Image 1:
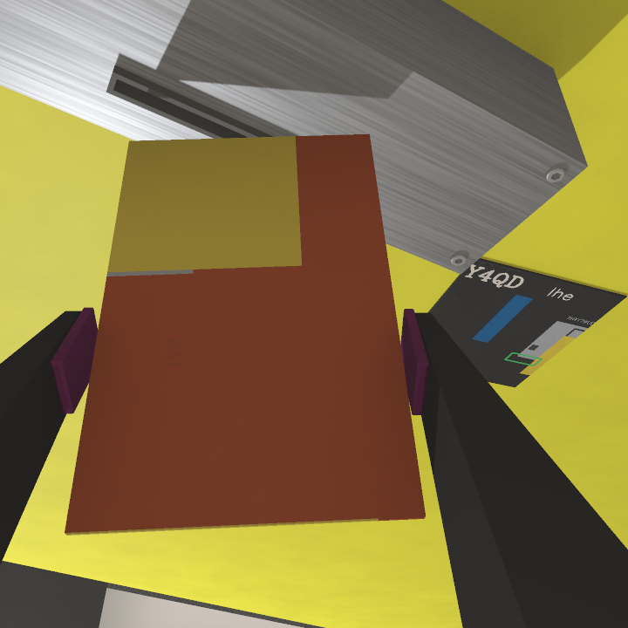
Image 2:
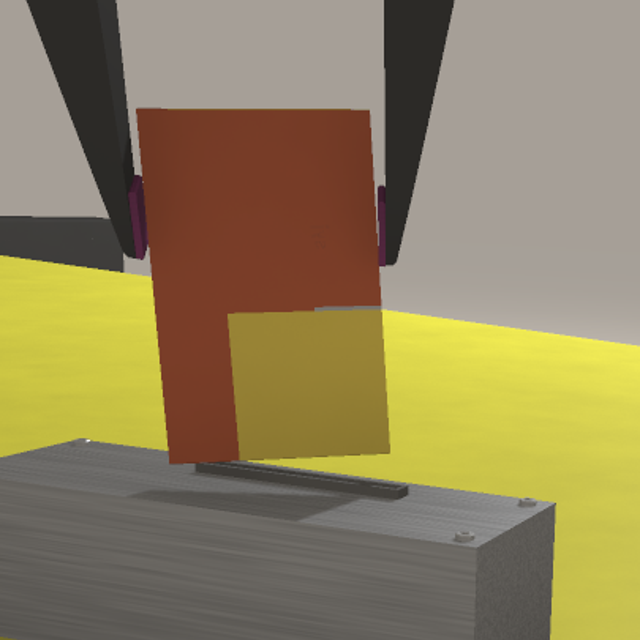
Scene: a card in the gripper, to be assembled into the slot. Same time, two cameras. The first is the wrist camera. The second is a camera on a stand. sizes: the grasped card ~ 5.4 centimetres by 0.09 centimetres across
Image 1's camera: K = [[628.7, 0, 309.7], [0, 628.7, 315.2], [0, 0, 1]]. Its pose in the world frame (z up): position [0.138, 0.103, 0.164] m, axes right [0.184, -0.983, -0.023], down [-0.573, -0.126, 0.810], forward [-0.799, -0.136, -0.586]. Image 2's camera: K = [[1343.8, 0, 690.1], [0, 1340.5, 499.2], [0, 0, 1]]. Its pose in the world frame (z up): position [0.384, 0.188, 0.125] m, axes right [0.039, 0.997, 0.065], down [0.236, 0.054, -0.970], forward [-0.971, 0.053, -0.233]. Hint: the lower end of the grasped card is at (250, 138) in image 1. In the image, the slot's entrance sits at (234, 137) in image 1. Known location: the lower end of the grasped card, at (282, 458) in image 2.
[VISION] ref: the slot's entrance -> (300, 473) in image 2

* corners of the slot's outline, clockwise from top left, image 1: (116, 79), (340, 178), (334, 186), (113, 90)
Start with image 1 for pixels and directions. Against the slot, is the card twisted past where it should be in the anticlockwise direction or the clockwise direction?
anticlockwise
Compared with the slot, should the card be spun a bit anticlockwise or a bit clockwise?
clockwise
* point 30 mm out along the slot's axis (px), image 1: (220, 230)
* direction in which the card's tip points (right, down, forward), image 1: [-0.05, -0.83, 0.55]
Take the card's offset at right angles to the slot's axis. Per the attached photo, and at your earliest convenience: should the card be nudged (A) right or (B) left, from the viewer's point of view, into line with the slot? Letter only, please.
B
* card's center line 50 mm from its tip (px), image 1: (248, 324)
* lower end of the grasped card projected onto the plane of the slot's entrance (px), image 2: (282, 476)
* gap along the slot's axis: 5 mm
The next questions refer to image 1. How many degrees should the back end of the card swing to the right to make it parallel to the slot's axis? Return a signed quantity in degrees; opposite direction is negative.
-4
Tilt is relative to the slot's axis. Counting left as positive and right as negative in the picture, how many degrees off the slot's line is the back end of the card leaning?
-4°
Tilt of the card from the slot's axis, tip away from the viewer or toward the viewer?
toward
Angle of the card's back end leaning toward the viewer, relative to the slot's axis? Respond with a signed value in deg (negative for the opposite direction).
-2
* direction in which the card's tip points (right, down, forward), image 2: [0.01, 0.98, 0.21]
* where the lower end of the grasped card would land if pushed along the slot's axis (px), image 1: (251, 125)
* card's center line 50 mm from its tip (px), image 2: (266, 259)
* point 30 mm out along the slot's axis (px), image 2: (300, 358)
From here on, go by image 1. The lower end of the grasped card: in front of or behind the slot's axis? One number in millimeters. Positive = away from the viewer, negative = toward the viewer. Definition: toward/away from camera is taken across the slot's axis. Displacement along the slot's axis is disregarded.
-4
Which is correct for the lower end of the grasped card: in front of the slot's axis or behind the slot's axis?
in front
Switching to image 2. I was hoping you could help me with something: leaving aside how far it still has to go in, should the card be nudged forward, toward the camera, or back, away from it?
back
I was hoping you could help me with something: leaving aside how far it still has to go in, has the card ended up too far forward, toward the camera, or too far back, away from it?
forward
